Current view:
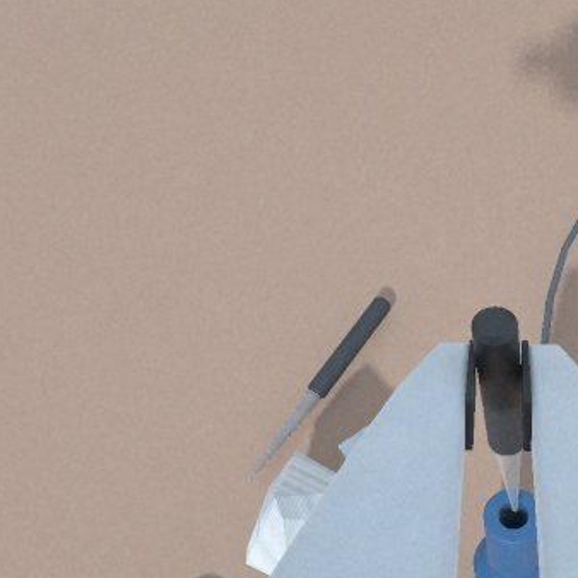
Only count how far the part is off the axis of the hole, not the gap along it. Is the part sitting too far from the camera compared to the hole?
Yes
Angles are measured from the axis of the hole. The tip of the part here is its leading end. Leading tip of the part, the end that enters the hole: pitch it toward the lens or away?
Away
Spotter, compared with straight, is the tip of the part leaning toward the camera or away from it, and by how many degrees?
Toward the camera, 5°
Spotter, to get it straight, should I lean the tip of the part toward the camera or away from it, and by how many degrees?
Away from the camera, 5°
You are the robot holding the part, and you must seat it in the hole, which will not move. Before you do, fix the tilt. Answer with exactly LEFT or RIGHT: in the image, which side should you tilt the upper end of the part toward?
RIGHT
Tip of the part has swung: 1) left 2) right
2
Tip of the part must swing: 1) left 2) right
1
